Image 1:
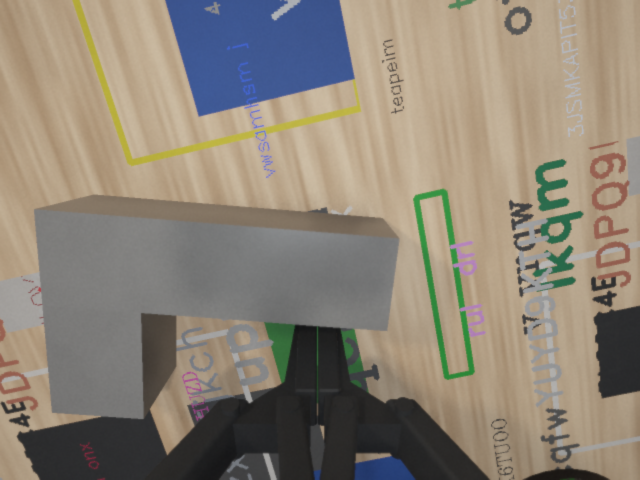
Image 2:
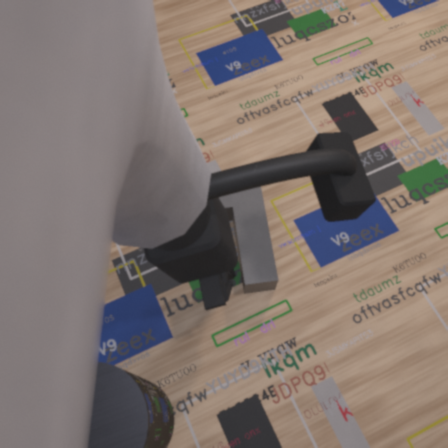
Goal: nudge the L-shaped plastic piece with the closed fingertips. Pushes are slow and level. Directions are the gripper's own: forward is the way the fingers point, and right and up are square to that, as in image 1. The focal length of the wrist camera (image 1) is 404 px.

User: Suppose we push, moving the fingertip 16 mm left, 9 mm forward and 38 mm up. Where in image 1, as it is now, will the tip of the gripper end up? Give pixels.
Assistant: [269, 221]

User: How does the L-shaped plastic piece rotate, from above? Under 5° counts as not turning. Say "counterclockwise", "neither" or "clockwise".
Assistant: counterclockwise

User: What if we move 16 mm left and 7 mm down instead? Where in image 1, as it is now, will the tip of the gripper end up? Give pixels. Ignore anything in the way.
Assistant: [272, 346]

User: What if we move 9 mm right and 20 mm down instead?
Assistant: [342, 373]

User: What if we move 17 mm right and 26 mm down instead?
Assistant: [362, 384]
